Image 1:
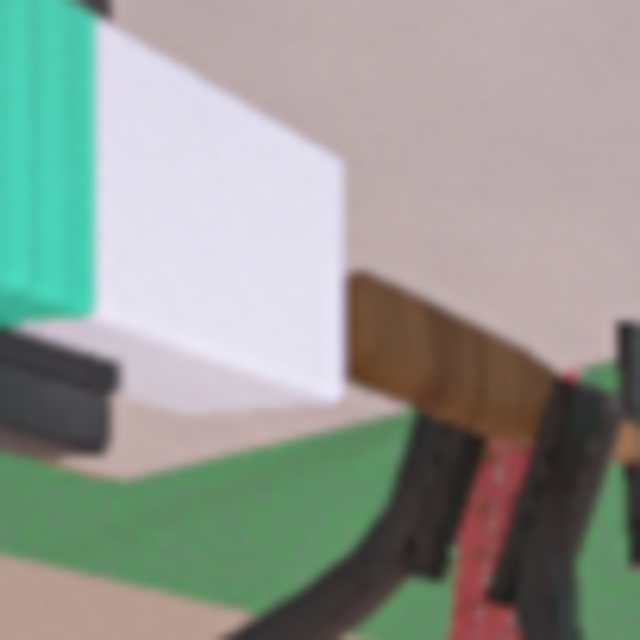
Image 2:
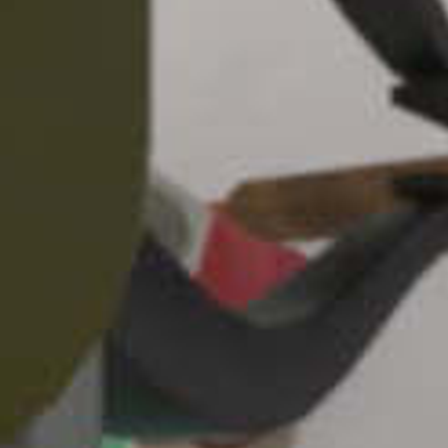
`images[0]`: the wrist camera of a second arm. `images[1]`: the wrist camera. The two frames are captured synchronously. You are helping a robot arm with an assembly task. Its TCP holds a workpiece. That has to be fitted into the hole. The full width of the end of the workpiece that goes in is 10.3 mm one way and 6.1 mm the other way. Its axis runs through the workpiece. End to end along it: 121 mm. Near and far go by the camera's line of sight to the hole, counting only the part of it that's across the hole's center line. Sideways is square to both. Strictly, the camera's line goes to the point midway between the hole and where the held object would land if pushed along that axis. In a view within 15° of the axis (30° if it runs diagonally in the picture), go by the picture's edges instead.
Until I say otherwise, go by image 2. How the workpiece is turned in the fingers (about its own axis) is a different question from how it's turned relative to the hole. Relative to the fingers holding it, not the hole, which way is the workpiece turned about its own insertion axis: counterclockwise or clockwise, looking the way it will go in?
Clockwise
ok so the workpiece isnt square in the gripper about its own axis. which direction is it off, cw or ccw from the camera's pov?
cw
